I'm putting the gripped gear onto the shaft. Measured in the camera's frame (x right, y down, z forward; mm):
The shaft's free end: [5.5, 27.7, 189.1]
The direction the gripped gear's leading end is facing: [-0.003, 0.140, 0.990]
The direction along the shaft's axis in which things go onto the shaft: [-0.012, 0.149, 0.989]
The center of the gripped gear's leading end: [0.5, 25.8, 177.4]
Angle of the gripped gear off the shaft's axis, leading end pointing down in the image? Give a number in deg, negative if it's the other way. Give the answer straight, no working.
-0.5
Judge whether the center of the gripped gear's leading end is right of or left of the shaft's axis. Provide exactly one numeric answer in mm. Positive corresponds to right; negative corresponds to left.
-5.1
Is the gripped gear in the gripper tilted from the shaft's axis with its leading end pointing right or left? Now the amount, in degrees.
0.5 degrees right
